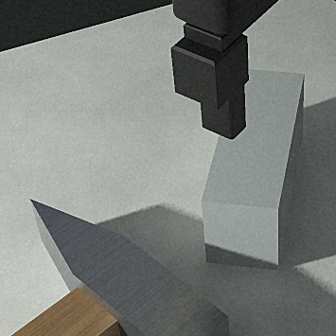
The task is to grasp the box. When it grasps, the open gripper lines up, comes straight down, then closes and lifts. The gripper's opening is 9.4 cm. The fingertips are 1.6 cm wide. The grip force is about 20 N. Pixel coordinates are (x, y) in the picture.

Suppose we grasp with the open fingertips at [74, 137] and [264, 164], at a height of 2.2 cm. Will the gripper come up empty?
Yes.
